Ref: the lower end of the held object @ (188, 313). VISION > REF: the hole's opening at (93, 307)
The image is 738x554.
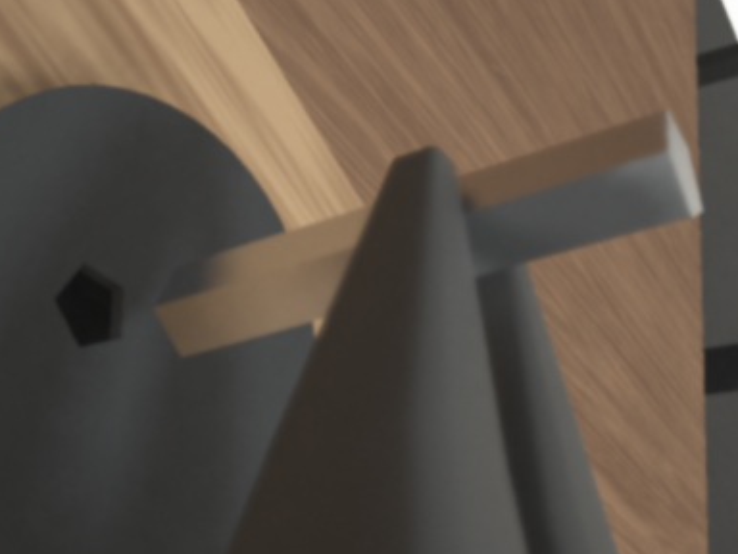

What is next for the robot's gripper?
Swing the held object's back end 3° down in the image and 5° towards the camera, pivoting on its tip. Roll it 3° clockwise, as seen from its back end. Move the held object 4.2 mm up in the image and 2.0 mm away from the camera. Then slide it straight in.
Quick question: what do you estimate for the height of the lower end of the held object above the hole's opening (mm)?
20.6
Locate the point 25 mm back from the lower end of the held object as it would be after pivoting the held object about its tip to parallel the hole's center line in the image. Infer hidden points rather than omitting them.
(330, 281)
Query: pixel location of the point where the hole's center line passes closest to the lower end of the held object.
(192, 282)
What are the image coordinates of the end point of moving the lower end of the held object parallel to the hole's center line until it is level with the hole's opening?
(88, 336)
